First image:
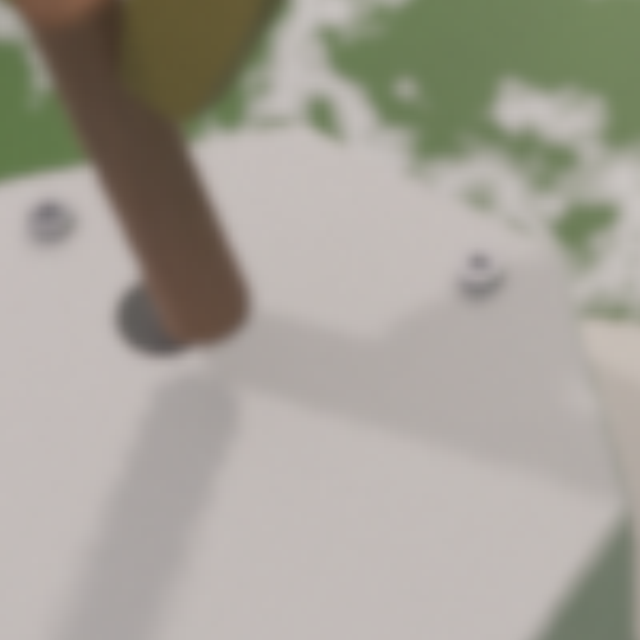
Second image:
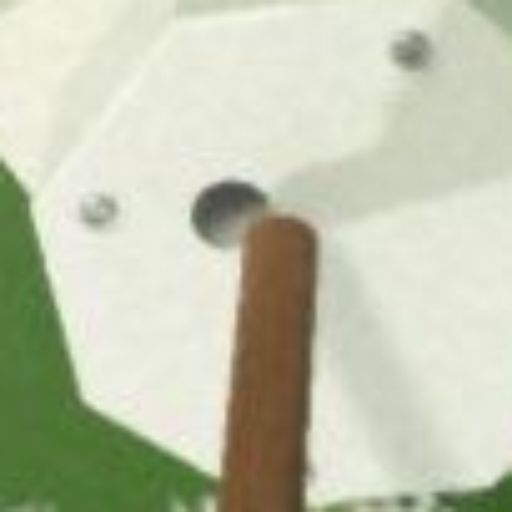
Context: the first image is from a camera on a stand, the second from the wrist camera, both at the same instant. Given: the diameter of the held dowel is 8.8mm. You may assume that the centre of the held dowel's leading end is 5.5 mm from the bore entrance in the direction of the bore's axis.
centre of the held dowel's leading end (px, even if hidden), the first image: (209, 310)
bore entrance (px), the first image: (166, 314)
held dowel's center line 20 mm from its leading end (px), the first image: (158, 197)
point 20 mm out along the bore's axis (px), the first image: (143, 186)
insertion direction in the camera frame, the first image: [0.01, 0.64, 0.77]
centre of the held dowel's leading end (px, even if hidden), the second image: (281, 239)
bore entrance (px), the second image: (232, 216)
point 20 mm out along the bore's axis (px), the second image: (226, 315)
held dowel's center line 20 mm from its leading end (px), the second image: (272, 363)
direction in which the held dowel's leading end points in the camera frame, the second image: [0.06, -0.79, 0.62]
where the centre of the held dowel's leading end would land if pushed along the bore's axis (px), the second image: (282, 214)
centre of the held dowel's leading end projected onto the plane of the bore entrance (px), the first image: (214, 344)
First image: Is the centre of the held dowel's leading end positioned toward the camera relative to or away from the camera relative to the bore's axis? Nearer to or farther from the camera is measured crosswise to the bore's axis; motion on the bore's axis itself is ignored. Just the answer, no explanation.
toward
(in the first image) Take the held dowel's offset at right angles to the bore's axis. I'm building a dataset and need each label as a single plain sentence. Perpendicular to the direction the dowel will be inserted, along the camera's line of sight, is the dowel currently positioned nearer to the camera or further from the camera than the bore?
It is positioned nearer to the camera.
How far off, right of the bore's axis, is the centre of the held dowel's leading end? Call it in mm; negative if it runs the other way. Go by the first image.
4.0
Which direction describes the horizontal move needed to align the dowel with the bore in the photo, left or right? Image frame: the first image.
Left
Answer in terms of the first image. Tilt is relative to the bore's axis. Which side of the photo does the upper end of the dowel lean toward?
The left.
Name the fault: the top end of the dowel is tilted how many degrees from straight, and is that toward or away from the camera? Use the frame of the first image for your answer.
3 degrees toward the camera
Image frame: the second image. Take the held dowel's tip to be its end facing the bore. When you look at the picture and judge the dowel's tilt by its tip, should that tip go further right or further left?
The tip should go further left.
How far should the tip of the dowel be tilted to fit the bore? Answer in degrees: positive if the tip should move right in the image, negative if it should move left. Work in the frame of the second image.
-2°
